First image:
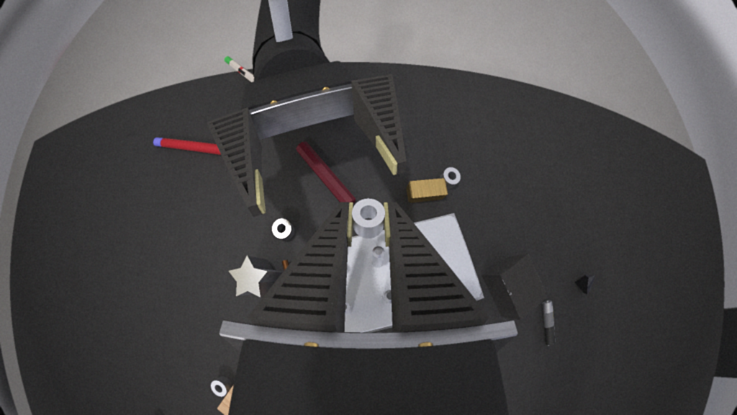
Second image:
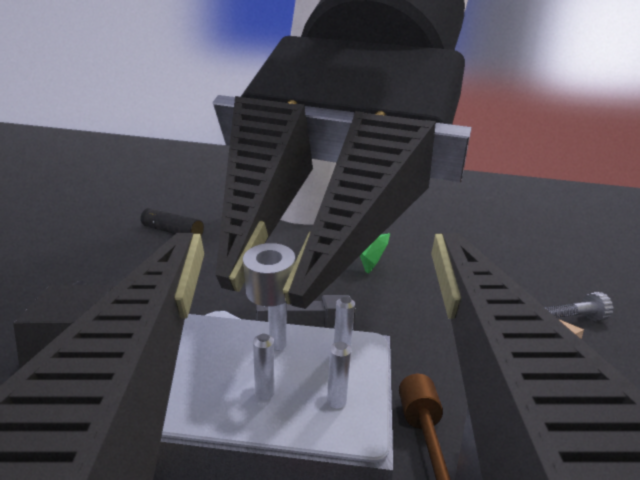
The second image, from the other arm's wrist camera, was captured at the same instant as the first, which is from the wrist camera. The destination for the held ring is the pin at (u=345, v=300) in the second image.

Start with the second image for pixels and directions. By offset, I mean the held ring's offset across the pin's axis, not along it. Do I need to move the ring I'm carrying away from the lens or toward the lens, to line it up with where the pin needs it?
I need to move it away from the lens.
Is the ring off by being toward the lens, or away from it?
Toward the lens, 32.9 mm.
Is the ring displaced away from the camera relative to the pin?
No
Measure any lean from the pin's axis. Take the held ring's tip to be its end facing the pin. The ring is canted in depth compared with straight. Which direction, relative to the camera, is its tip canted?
Away from the camera
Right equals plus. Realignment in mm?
26.5 mm
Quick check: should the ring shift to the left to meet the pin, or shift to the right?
It should shift to the right.
